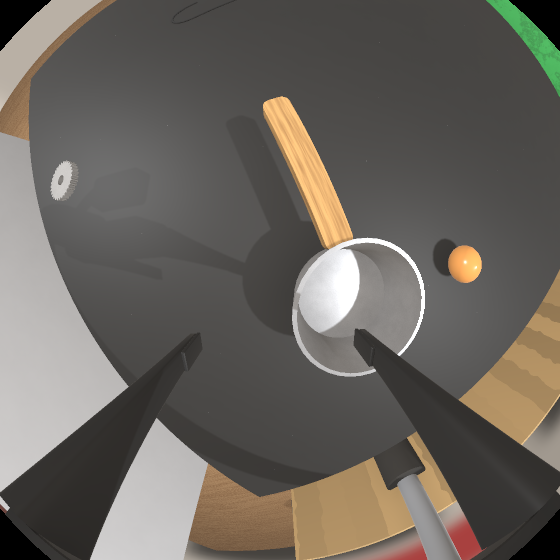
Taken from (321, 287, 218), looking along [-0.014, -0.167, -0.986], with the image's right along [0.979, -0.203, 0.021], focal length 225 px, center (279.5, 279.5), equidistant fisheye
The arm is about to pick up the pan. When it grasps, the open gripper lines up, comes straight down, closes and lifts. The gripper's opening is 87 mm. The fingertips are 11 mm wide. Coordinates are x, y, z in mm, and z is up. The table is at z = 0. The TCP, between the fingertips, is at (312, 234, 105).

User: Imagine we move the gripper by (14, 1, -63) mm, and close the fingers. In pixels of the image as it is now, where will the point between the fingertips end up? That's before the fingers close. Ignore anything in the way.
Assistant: (293, 304)

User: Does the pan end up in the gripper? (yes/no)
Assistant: yes

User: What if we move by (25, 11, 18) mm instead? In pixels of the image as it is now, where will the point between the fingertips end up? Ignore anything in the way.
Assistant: (326, 326)

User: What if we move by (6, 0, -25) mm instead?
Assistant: (287, 323)
